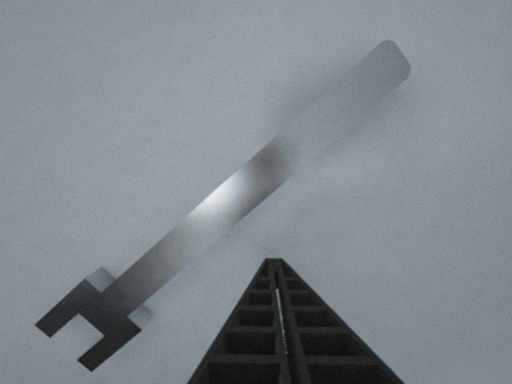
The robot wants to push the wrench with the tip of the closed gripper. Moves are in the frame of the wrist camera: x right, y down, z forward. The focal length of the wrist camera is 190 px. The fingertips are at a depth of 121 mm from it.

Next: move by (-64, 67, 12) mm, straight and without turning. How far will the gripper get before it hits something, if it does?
All the way

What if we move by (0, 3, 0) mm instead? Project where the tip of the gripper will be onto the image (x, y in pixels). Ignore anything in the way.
(273, 271)
